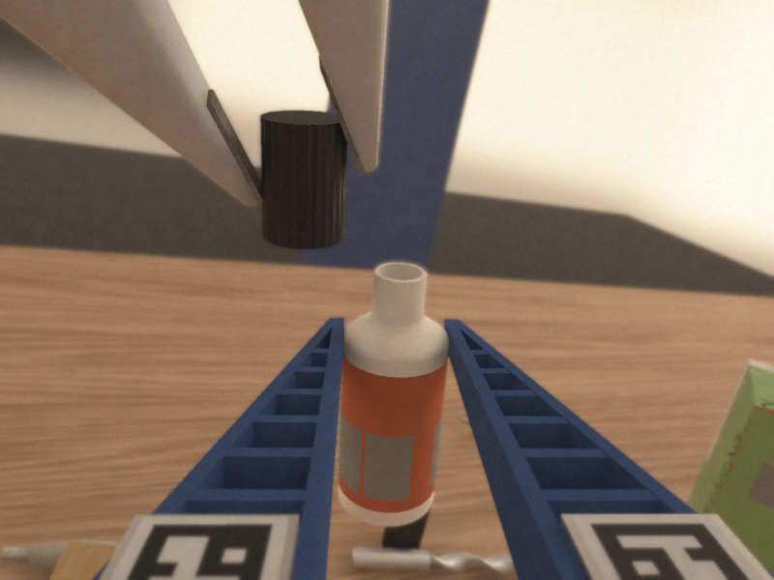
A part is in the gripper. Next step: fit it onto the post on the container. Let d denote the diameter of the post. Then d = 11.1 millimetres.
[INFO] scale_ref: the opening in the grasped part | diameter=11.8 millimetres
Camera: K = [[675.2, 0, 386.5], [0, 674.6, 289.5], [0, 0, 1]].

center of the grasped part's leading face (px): (303, 235)
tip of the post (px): (400, 271)
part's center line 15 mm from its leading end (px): (304, 162)
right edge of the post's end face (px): (427, 272)
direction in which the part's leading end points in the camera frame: [-0.05, 0.91, 0.40]
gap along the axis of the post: 6.8 mm
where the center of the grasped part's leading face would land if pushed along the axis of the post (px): (303, 266)
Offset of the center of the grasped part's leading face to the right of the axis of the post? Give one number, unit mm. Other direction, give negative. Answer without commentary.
-20.2
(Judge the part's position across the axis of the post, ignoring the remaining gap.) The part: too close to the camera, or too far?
Too far
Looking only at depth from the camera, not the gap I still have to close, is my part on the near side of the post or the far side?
It's on the far side.
